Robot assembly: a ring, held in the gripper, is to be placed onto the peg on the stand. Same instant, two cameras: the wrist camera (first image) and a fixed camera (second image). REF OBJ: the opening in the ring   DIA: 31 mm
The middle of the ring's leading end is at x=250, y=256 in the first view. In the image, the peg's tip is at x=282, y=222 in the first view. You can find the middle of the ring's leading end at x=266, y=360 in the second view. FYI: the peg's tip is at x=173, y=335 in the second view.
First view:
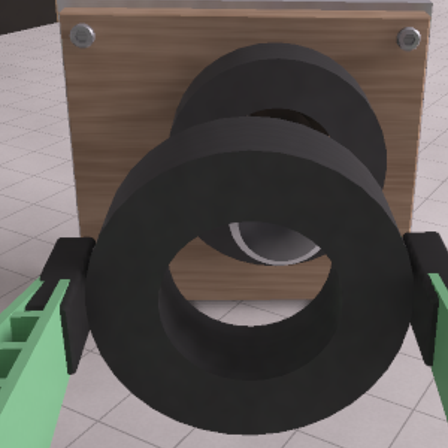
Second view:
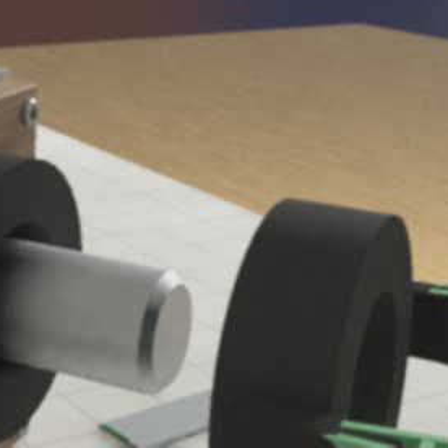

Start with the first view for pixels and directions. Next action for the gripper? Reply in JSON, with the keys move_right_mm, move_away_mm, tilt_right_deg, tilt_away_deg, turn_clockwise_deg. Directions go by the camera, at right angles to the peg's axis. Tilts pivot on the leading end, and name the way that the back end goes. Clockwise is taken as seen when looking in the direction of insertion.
{"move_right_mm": 6.7, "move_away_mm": 2.6, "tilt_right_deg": 0, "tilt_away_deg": 0, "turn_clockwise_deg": 0}

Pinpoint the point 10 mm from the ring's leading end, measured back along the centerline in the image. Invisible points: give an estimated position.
x=250, y=282

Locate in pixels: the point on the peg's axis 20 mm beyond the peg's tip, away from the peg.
x=286, y=267

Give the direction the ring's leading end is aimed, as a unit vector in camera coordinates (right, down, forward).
[-0.04, -0.41, 0.91]

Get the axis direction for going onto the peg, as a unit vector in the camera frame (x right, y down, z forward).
[-0.04, -0.41, 0.91]

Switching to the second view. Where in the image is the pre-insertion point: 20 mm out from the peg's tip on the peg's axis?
x=281, y=359

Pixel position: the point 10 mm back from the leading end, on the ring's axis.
x=325, y=374

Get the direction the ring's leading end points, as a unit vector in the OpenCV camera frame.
[-0.86, -0.10, 0.49]

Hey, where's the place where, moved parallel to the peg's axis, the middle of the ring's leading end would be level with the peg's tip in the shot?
x=158, y=336

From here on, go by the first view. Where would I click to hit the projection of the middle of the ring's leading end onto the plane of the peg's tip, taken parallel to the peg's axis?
x=249, y=213

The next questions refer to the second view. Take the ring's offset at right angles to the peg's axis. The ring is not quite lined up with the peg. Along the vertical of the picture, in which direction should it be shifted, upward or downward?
Upward

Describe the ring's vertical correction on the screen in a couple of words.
Move it up
